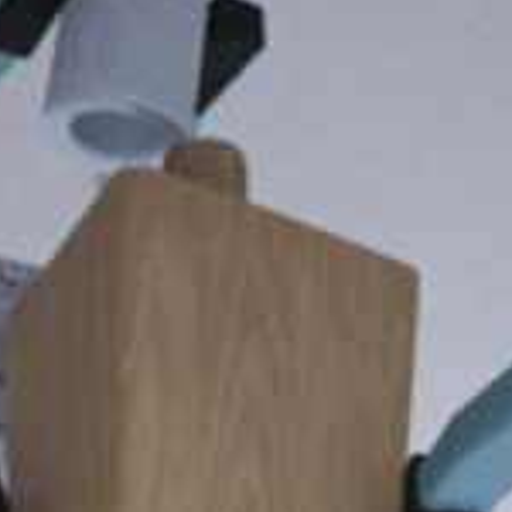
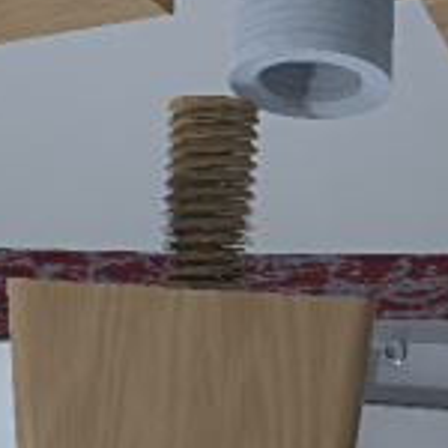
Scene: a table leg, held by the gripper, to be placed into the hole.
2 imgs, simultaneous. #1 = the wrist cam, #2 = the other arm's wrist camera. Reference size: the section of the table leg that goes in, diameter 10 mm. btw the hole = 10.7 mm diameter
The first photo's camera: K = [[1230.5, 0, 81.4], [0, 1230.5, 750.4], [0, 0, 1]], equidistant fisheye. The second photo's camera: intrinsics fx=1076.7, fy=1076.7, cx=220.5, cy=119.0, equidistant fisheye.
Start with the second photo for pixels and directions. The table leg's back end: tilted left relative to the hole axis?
No

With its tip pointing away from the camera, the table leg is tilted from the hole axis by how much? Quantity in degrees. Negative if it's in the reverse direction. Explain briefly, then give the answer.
If it were straight, the table leg would be seen about 66° from end-on
It's seen about 80° from end-on
Its back end leans 80 - 66 = 14° away from the camera, so its tip points toward the camera
Answer: -14

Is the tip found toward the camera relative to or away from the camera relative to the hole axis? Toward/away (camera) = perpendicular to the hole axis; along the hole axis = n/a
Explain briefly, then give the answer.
The second photo: tip at [214, 103], hole at [310, 86]
The first photo: tip at [205, 162], hole at [114, 137]
Let g be the gap along the axis, d the offset away from the second photo's camera, and s the offset to the right in the second photo
s ≈ -9.8 mm
In the second photo it looks 2.3 mm out along the axis: 0.91 g + 0.42 d + 0.02 s = 2.3
In the first photo it looks 1.2 mm out along the axis: 0.87 g - 0.45 d - 0.19 s = 1.2
Solving: g = 1.1 mm, d = 3.6 mm
Answer: Away

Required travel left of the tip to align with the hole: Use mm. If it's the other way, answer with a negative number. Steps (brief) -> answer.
Tip at [214, 103], hole at [310, 86]
Gap along the axis ≈ 1.2 mm
Pushed straight in, it lands at [215, 93]
Its miss has a component of 94.3 px left
Scale that way ≈ 9.65 px/mm
Offset = 94.3 / 9.65 = 9.8 mm
Answer: -9.8
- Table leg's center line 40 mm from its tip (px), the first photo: [199, 473]
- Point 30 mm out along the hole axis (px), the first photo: [78, 383]
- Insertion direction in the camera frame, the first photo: [0.13, -0.99, 0.02]
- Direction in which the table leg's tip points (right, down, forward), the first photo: [0.06, -0.97, 0.24]
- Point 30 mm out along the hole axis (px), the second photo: [291, 379]
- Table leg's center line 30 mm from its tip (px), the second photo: [198, 391]
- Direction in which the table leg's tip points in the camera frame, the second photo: [0.05, -0.98, 0.16]
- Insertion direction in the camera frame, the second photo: [0.09, -0.92, 0.39]
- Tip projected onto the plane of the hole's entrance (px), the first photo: [206, 154]
